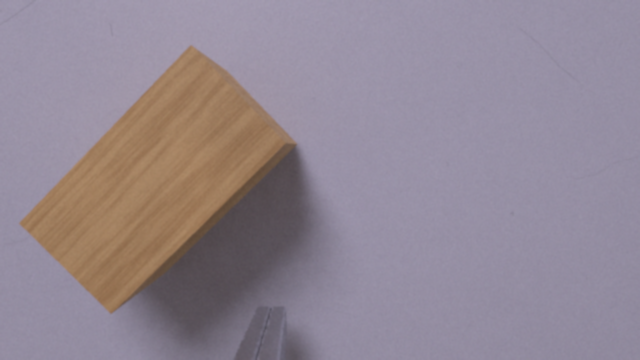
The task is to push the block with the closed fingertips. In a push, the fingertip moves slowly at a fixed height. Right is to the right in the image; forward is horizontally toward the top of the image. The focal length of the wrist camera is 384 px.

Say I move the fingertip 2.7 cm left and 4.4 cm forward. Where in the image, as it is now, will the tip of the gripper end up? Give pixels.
[195, 196]

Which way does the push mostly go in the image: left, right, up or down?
up

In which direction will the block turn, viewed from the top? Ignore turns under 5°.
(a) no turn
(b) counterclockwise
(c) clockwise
a

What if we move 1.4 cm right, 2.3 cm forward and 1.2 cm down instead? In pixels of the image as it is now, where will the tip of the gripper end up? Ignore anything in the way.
[312, 246]

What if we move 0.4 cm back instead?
[272, 328]
